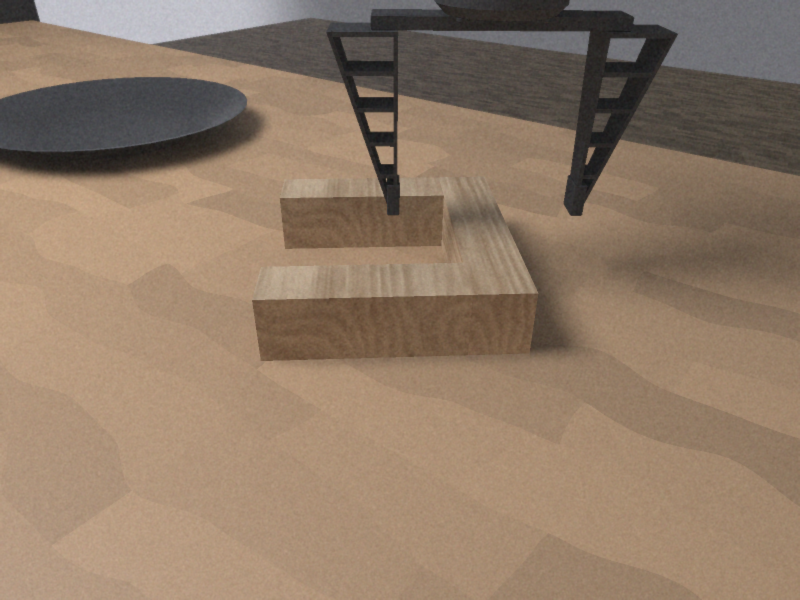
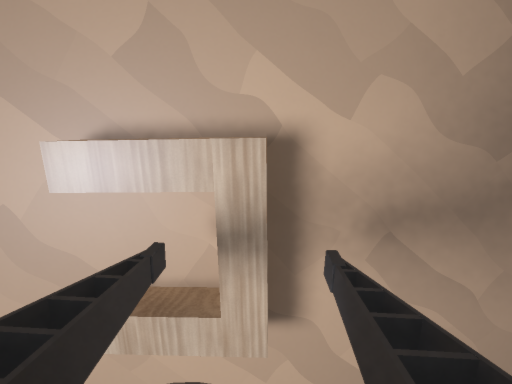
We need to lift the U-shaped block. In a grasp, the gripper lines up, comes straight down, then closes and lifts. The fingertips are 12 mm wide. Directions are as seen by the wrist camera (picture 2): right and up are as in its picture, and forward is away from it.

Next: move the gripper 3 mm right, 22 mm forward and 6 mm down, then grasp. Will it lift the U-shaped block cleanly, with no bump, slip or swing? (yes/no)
yes
